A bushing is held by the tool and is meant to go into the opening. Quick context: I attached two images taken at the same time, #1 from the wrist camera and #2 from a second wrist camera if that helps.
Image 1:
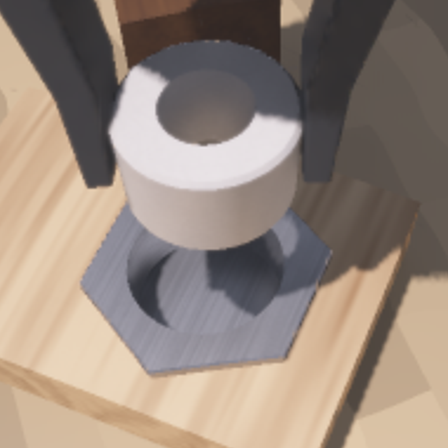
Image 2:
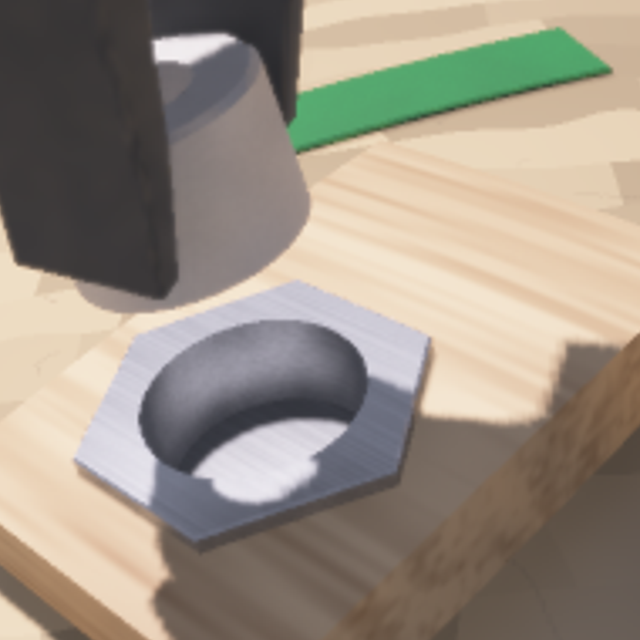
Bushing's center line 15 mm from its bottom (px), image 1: [206, 122]
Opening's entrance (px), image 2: [251, 393]

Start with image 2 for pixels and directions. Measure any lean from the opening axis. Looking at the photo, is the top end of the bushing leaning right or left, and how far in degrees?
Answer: Left, 5°
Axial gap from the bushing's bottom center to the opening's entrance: 28.1 mm

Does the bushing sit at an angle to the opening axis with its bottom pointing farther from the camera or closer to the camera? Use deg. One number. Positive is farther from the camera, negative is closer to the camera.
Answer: -1

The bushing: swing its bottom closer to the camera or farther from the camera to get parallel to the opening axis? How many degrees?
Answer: Farther, 1°
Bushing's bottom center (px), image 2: [189, 233]
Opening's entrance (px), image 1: [205, 263]

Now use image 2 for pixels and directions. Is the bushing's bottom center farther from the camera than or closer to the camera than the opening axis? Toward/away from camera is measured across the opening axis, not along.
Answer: Closer

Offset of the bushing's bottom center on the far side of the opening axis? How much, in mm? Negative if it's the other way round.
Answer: -2.6
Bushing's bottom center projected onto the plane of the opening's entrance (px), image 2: [247, 407]
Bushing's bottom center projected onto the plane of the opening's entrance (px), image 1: [219, 260]
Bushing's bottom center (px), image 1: [210, 175]

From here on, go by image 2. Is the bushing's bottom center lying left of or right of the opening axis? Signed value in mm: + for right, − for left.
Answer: -1.0

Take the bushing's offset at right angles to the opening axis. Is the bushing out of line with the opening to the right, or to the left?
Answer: left
